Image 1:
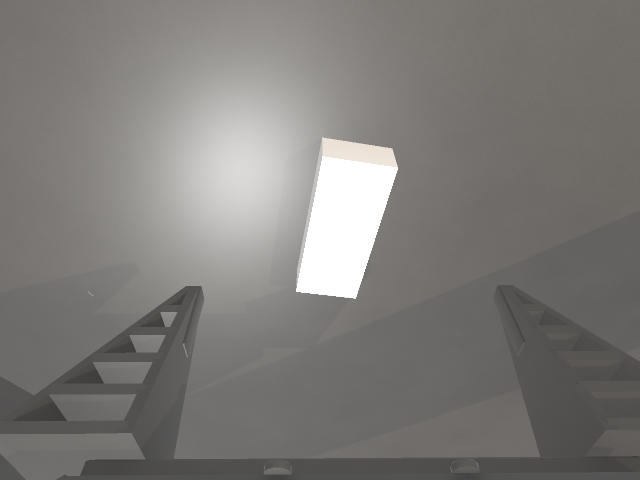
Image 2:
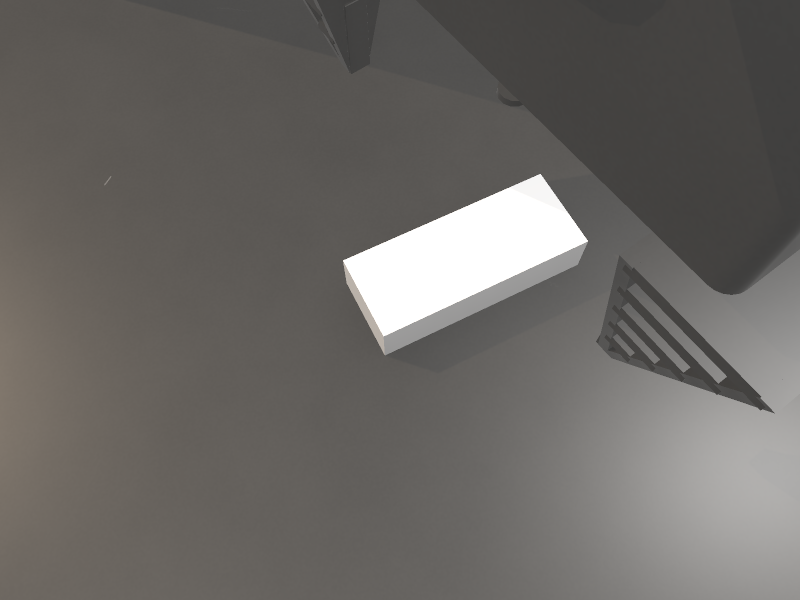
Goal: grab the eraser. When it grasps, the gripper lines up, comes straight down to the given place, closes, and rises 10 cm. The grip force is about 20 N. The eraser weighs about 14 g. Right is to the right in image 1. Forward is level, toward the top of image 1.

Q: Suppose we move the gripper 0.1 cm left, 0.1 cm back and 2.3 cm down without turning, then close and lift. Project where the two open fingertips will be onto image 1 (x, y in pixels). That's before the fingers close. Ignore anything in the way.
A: (213, 246) and (468, 246)

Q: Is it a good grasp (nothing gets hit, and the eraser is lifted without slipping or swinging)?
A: No

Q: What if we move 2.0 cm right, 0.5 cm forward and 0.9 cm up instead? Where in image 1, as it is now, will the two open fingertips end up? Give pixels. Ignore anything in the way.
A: (265, 302) and (580, 301)

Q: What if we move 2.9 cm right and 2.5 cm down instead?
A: (302, 238) and (554, 237)

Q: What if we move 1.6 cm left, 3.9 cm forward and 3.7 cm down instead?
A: (153, 116) and (437, 116)

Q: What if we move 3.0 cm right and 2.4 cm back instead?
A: (305, 342) and (566, 341)
